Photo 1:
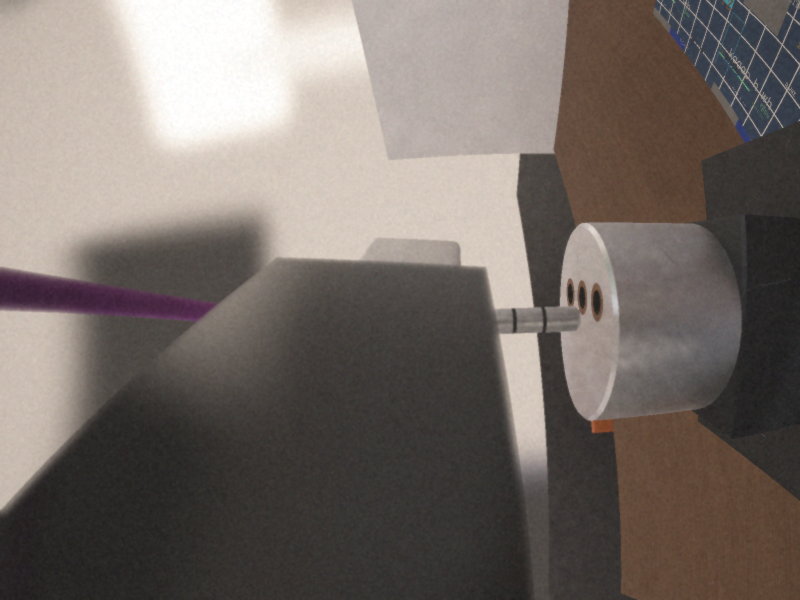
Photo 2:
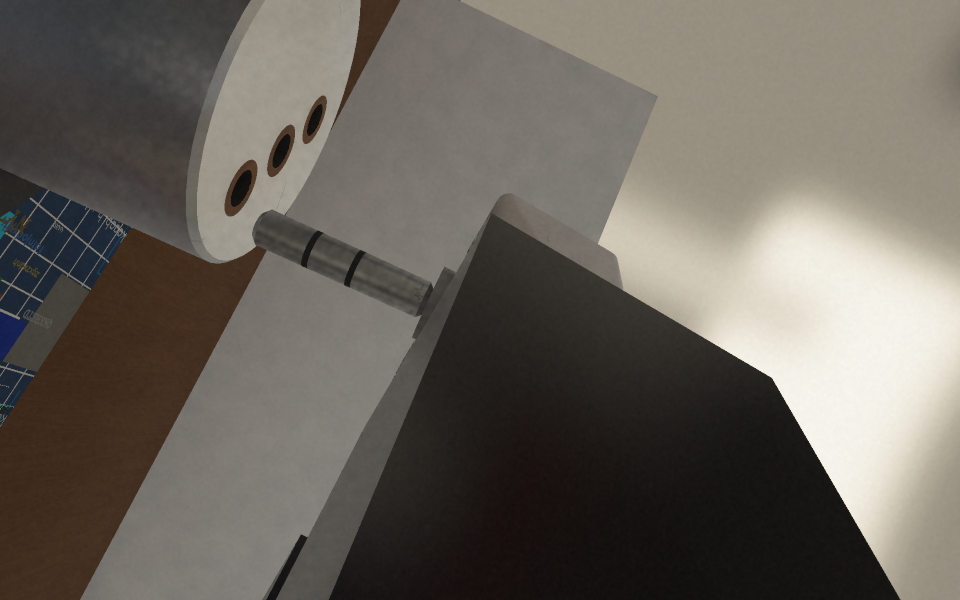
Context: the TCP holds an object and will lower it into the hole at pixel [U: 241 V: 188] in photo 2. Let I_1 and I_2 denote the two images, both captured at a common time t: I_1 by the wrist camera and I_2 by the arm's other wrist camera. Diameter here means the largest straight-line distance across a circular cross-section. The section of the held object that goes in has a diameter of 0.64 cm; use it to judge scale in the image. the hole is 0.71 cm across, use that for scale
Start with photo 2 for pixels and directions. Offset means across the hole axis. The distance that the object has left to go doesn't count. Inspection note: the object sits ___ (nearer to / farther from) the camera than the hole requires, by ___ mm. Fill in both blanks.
Nearer to, 9.0 mm

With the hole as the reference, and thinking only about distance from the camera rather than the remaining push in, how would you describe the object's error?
Closer to the camera than the target

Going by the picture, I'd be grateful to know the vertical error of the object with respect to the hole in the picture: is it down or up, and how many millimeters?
Down, 4.4 mm
